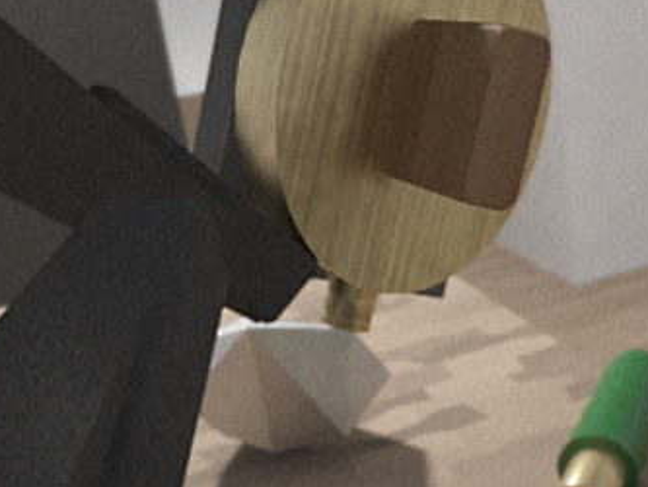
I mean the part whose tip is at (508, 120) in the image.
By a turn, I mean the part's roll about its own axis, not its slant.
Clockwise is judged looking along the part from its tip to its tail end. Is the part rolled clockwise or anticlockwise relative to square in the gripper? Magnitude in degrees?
Anticlockwise, 29°
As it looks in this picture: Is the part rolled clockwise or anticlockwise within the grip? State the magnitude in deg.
Anticlockwise, 29°
